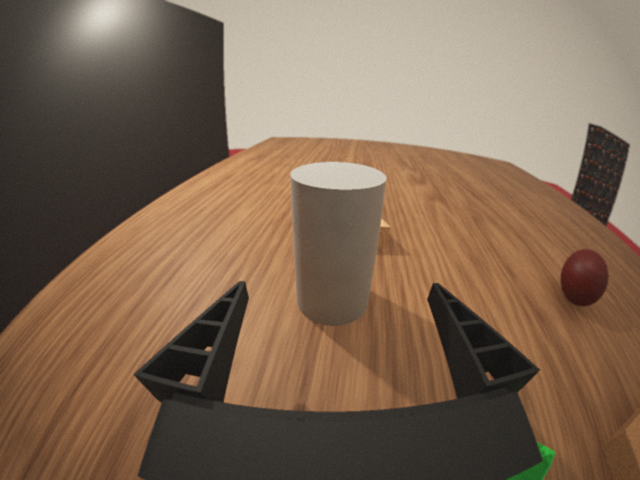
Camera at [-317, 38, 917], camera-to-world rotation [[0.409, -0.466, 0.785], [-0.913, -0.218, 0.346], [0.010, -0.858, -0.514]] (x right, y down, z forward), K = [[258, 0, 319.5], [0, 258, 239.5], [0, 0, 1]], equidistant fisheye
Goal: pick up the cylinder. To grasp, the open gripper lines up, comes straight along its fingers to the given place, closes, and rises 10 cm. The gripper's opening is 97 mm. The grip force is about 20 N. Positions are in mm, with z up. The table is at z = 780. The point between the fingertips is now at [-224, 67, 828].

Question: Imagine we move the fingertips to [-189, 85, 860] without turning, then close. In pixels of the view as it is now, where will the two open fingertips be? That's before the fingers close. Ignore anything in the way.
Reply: [251, 203] and [415, 207]

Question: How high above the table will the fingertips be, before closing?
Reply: 80 mm

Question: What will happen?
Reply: It's held firmly, and lifts cleanly.
